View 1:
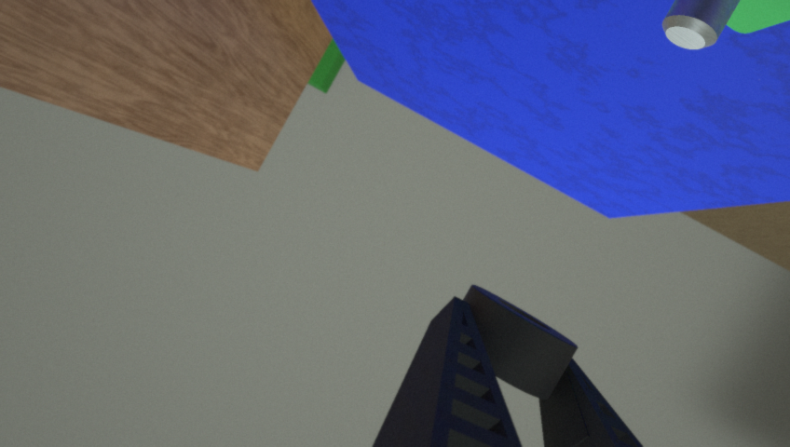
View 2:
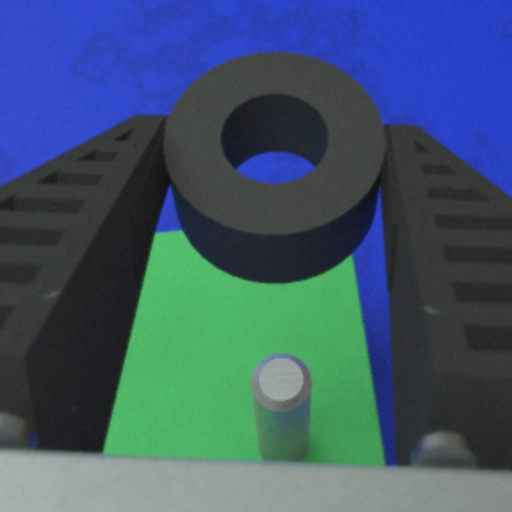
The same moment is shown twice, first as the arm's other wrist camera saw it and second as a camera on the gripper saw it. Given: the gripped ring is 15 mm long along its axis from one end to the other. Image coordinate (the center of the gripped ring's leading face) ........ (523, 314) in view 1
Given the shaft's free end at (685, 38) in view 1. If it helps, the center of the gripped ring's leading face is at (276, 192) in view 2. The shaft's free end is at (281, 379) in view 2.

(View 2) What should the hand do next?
It's lined up and straight, so guide it straight on.
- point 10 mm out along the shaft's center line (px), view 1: (665, 71)
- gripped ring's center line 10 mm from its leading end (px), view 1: (505, 346)
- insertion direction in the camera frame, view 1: [0.49, -0.87, -0.03]
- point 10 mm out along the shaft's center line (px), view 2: (280, 363)
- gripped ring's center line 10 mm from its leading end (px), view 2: (275, 157)
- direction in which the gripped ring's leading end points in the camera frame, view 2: [-0.01, 0.56, 0.83]
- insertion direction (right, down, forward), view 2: [-0.01, 0.56, 0.83]
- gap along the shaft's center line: 84.7 mm
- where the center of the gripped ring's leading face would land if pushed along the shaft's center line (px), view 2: (282, 380)
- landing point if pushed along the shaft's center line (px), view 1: (684, 37)
